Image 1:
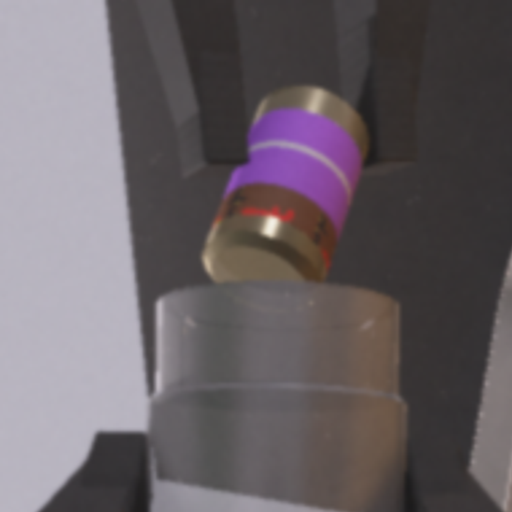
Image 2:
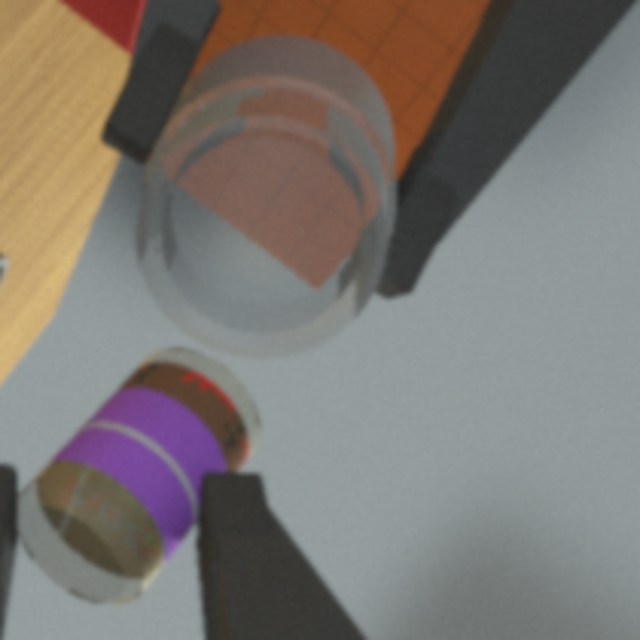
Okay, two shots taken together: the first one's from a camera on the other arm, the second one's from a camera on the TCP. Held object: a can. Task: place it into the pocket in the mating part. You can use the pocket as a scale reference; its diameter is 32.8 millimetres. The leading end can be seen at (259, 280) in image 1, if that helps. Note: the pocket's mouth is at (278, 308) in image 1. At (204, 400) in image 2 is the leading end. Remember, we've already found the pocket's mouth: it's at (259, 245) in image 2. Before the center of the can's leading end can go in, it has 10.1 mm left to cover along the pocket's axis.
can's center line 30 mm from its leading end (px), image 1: (302, 160)
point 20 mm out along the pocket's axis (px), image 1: (281, 188)
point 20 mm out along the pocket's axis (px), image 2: (249, 296)
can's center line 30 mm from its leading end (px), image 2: (105, 514)
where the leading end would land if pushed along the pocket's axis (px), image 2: (210, 372)
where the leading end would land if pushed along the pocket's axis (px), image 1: (257, 333)
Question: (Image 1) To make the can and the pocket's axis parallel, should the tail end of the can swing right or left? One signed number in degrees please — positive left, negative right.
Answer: +15.8
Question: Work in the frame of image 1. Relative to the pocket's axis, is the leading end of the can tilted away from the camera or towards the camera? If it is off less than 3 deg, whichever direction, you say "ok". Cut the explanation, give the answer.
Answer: towards
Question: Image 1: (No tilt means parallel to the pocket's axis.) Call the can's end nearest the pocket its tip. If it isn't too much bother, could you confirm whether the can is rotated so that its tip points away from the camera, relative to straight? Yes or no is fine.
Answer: No
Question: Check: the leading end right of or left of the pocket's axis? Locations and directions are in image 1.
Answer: left
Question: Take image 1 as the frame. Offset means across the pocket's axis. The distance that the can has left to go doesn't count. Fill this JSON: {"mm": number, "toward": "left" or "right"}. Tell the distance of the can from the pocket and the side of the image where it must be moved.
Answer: {"mm": 3.6, "toward": "right"}
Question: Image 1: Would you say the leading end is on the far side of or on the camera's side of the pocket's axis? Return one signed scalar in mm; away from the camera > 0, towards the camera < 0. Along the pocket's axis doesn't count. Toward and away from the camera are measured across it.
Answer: +24.1
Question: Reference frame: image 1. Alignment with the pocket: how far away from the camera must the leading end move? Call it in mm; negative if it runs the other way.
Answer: -24.1
